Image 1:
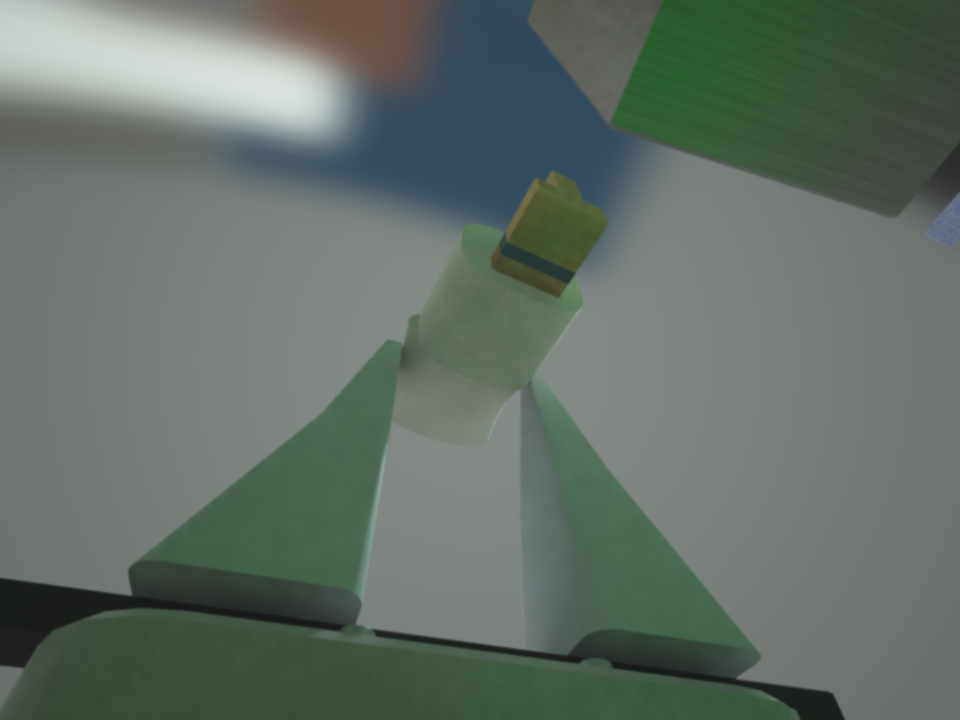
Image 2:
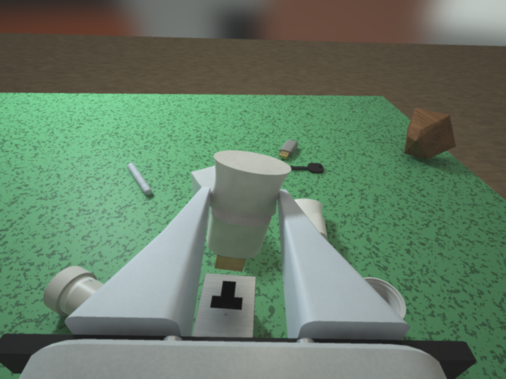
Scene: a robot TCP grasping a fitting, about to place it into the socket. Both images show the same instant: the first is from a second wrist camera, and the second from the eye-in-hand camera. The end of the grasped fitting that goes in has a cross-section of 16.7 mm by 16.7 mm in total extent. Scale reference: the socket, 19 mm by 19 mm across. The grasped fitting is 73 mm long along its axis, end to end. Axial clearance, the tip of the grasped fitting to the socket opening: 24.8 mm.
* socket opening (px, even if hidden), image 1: [635, 72]
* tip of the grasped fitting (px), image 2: [229, 259]
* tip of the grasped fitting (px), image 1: [569, 189]
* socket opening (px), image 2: [227, 294]
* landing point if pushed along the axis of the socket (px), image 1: [622, 61]
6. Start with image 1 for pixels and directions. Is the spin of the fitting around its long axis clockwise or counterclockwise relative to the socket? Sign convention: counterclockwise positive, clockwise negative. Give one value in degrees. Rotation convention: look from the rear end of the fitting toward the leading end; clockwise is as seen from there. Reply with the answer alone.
+3
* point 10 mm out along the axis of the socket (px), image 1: [610, 131]
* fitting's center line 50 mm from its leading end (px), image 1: [466, 359]
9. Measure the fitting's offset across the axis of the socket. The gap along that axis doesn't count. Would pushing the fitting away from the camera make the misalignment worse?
Yes
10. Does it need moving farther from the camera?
No.
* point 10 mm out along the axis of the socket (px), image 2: [227, 285]
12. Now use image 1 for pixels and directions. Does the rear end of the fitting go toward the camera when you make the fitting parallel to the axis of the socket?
no
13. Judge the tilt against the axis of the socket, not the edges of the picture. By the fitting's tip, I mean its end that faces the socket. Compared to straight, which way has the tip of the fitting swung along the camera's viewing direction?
Away from the camera
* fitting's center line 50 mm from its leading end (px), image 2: [244, 199]
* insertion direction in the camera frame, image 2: [-0.04, 0.78, 0.62]
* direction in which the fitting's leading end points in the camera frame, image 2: [-0.20, 0.76, 0.62]
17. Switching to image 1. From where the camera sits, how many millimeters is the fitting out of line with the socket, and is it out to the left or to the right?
2.9 mm, to the left
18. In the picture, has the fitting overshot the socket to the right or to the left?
It has overshot to the left.
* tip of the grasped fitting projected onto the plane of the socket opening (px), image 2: [229, 282]
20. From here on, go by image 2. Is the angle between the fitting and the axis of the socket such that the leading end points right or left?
left
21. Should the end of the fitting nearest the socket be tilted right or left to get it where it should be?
right
